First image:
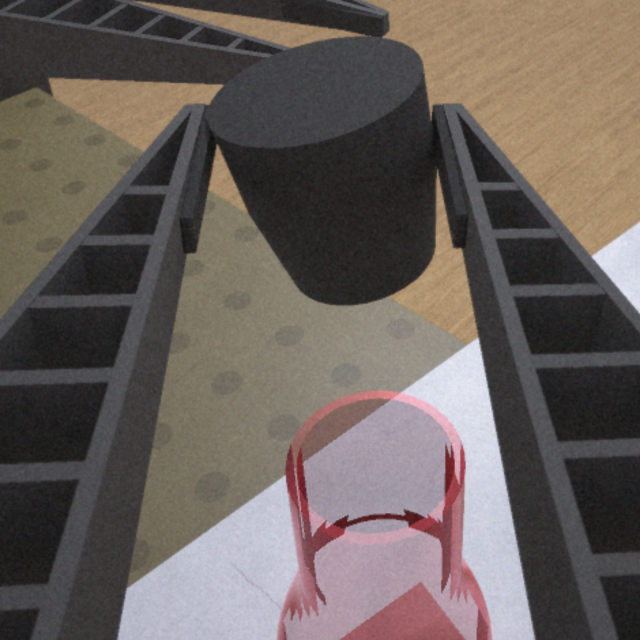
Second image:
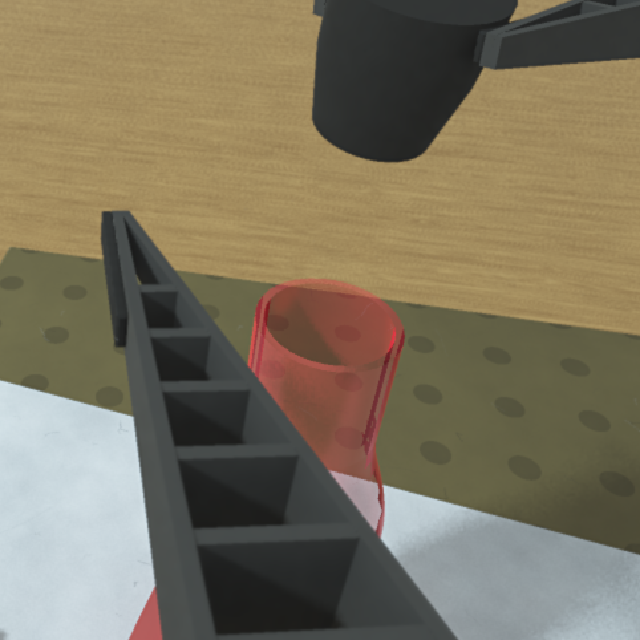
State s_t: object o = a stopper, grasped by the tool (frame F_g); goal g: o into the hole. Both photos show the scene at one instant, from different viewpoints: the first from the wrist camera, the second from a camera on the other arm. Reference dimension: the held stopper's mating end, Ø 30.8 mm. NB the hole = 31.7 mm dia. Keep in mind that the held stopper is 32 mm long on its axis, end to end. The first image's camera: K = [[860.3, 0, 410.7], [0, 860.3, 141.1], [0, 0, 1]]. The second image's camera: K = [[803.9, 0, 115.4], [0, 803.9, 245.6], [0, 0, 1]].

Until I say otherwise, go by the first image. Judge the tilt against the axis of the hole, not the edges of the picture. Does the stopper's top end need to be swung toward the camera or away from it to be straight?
The top end needs to be swung toward the camera.
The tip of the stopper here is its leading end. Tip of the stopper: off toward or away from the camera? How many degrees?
Toward, 2°
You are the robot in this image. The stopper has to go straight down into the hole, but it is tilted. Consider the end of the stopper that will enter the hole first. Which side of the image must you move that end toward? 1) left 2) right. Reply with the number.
1
